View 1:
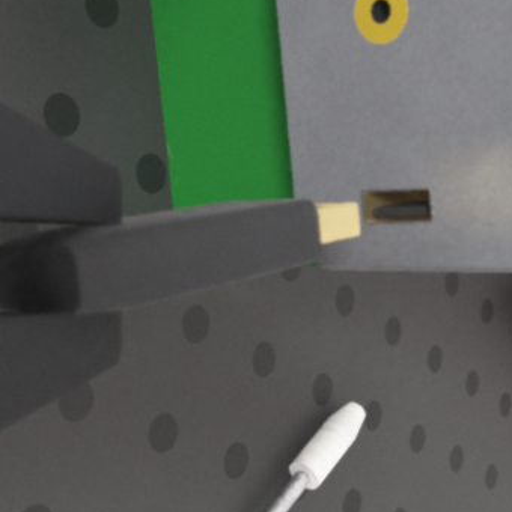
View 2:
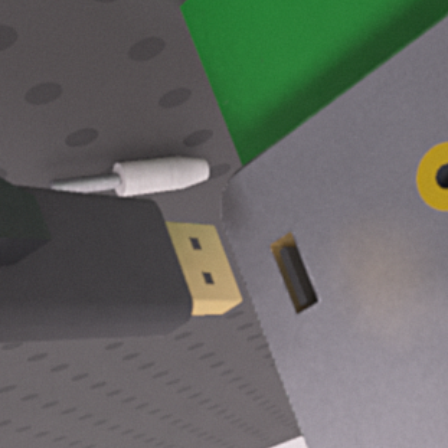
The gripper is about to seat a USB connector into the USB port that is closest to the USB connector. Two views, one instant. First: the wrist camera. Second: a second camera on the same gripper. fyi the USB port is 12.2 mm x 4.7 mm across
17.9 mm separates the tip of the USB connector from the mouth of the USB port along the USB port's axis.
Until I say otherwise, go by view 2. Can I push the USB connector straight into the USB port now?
Yes. It's lined up and straight, so guide it straight in.
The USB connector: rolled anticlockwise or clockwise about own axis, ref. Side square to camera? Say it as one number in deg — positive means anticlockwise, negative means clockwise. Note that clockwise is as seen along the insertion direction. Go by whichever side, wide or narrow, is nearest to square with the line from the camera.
28.7
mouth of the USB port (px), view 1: (396, 206)
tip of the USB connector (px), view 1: (324, 219)
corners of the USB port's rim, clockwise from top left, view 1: (362, 192), (429, 189), (431, 220), (365, 222)
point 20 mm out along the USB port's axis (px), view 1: (315, 221)
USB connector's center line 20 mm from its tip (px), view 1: (226, 239)
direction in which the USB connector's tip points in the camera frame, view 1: [0.59, -0.16, 0.79]
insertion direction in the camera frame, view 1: [0.59, -0.16, 0.79]
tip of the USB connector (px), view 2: (218, 269)
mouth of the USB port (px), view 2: (294, 272)
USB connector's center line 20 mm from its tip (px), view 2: (113, 265)
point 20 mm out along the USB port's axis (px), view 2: (208, 269)
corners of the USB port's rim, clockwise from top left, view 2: (269, 245), (291, 230), (319, 301), (297, 315)
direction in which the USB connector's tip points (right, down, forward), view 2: [0.66, 0.03, 0.75]
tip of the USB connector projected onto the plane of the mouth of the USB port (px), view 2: (294, 272)
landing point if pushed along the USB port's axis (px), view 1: (396, 205)
